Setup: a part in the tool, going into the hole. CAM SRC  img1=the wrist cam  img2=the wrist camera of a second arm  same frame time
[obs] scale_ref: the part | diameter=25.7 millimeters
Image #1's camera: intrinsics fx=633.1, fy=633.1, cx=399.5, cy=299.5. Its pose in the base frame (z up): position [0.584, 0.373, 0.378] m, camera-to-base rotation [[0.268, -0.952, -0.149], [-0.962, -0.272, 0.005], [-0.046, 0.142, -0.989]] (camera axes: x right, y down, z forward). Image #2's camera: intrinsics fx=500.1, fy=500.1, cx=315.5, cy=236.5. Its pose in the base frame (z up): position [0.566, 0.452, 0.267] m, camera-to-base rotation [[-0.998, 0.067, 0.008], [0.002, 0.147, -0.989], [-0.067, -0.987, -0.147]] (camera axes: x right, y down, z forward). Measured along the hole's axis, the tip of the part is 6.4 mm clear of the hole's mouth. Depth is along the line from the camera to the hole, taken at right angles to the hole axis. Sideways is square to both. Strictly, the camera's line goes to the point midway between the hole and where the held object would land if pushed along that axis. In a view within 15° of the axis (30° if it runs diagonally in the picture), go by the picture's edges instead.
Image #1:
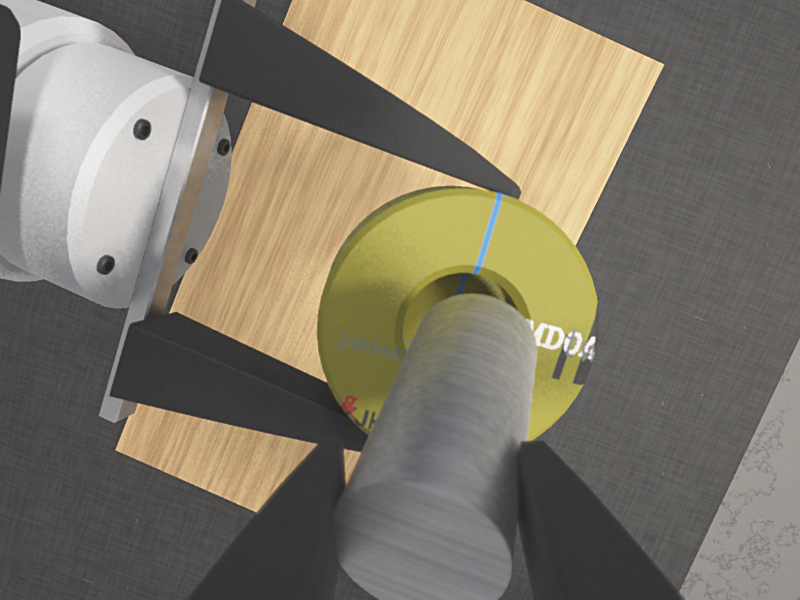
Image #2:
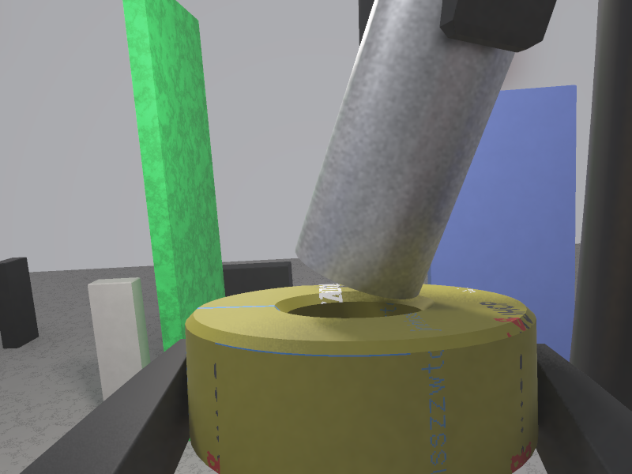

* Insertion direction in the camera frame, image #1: [-0.06, -0.21, 0.98]
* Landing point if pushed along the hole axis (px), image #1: [470, 339]
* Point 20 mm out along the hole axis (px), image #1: [479, 360]

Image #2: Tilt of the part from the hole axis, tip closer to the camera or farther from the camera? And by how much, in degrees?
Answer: Farther, 12°
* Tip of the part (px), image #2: [357, 268]
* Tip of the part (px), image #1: [475, 347]
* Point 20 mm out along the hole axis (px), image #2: [350, 198]

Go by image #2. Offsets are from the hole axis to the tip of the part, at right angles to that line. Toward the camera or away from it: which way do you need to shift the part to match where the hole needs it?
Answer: Toward

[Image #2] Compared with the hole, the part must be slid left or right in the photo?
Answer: Left
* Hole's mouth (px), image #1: [463, 333]
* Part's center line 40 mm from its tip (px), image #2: [430, 64]

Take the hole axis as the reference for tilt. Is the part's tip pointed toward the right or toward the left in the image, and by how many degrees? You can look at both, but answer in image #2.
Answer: Toward the left, 20°
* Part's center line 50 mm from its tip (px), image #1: [425, 525]
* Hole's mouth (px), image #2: [353, 302]
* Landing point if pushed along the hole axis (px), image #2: [358, 300]
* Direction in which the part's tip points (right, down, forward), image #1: [0.25, -0.45, 0.86]

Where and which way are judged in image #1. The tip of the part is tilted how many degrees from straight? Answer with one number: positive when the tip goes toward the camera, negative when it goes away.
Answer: +4°

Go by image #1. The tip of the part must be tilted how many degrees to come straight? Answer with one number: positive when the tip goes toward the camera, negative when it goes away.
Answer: -4°
